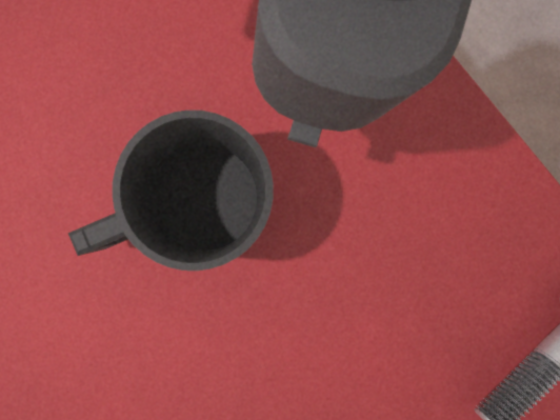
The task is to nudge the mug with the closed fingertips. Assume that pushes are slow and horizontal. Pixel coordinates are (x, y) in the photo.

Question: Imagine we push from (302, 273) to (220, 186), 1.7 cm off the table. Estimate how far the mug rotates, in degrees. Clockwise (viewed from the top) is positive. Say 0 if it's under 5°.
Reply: -33
